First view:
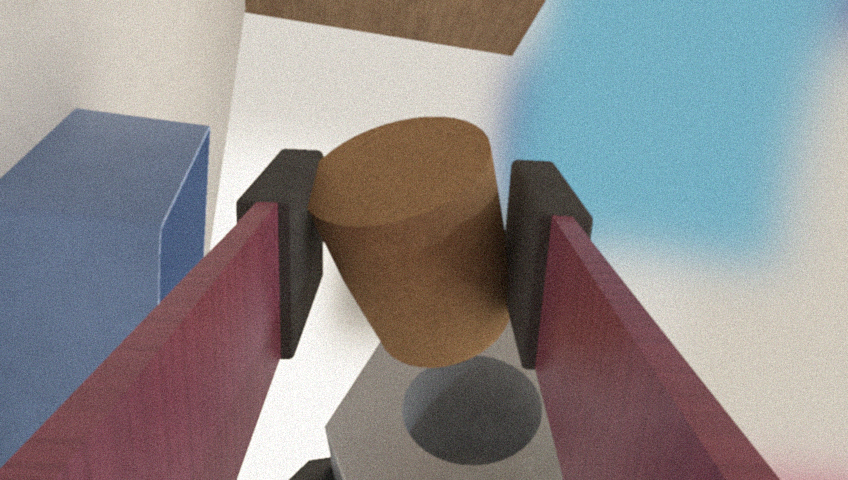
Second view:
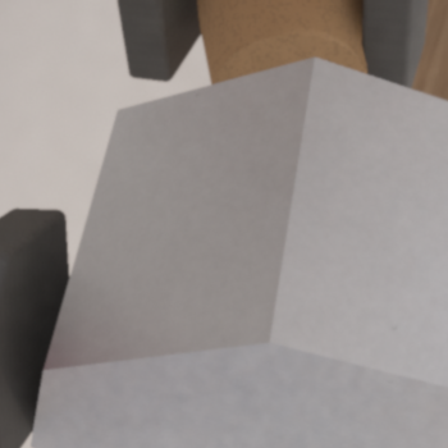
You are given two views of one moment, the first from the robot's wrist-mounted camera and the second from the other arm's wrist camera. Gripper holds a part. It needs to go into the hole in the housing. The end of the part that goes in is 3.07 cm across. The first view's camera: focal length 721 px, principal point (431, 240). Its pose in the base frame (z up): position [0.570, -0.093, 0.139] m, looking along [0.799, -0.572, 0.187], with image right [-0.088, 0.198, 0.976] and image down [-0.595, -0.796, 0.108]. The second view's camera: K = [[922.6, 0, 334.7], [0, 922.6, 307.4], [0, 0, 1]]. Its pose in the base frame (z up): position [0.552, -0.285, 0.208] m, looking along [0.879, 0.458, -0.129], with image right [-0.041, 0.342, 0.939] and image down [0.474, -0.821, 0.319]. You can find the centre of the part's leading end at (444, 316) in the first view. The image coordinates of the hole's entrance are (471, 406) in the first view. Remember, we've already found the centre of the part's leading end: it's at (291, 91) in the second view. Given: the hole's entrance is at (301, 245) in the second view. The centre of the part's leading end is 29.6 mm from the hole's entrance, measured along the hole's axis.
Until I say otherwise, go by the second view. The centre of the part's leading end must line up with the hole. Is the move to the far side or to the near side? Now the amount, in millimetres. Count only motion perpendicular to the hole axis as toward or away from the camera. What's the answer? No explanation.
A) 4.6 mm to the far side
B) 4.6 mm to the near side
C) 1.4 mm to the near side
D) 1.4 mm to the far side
D
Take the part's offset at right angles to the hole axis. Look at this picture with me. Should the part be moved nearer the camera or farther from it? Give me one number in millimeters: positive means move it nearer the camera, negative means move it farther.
-1.4 mm
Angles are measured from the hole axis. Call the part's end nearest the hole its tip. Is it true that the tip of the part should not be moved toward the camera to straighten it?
Yes
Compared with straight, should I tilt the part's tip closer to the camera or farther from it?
Farther from the camera.
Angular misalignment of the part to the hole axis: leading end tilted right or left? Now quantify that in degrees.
Right, 11°
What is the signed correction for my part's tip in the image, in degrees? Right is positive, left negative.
-11°
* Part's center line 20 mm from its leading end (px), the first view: (418, 236)
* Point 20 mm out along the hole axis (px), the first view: (470, 341)
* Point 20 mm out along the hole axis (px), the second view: (315, 146)
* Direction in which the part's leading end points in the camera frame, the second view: [0.09, 0.87, -0.48]
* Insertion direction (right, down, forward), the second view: [-0.11, 0.87, -0.48]
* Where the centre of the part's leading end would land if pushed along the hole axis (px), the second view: (266, 235)
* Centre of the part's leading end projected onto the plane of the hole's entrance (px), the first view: (448, 415)
